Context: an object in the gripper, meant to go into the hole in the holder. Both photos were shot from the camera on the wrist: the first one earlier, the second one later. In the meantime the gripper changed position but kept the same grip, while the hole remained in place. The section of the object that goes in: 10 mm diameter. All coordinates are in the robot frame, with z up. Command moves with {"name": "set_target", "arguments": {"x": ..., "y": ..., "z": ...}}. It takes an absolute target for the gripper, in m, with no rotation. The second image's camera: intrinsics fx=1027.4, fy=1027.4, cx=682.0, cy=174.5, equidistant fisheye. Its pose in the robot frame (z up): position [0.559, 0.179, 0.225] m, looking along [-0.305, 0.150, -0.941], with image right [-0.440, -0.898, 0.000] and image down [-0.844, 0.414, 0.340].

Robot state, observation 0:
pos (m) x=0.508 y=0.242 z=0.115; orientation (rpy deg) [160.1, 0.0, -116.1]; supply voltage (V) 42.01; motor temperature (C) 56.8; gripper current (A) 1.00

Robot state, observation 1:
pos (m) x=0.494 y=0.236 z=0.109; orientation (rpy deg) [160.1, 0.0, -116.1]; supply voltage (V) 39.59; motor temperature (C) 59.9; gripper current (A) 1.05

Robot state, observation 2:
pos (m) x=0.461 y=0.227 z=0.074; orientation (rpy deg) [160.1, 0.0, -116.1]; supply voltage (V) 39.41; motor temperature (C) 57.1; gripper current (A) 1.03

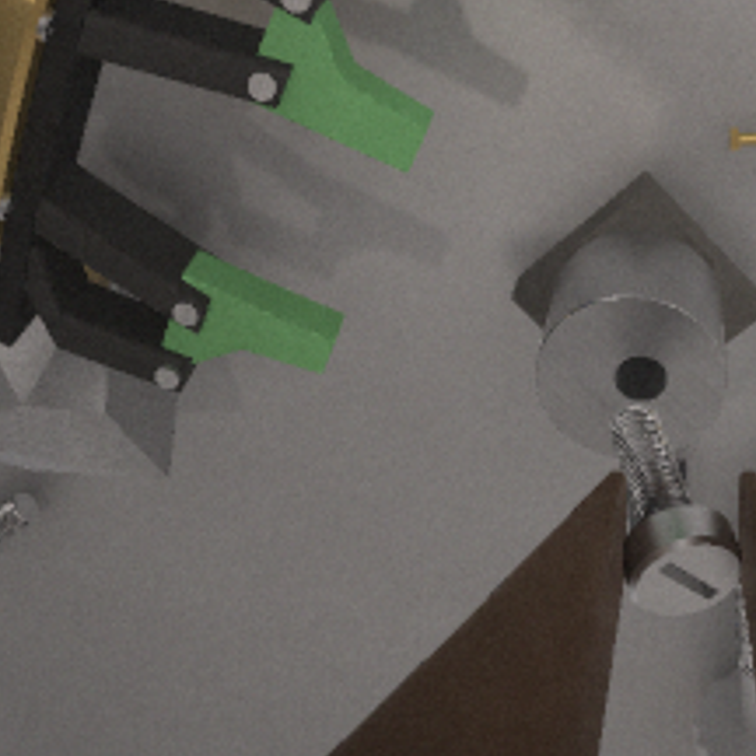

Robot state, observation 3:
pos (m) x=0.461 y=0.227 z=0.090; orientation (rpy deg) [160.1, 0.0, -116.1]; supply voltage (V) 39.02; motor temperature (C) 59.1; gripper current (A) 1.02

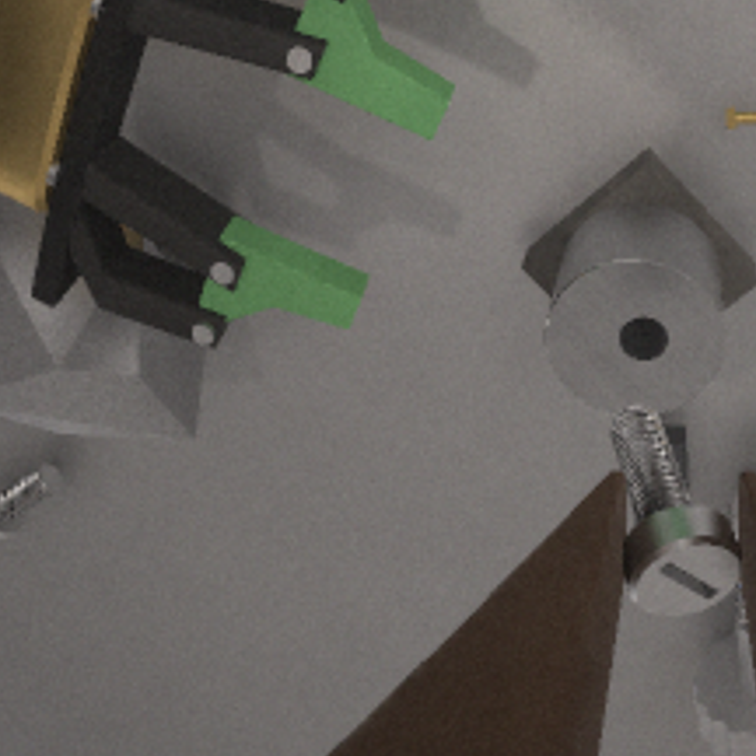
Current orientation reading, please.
[160.1, 0.0, -116.1]
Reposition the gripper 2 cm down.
{"name": "set_target", "arguments": {"x": 0.461, "y": 0.227, "z": 0.070}}
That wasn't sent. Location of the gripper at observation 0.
x=0.508 y=0.242 z=0.115
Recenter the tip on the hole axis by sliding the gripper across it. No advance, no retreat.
{"name": "set_target", "arguments": {"x": 0.461, "y": 0.226, "z": 0.090}}
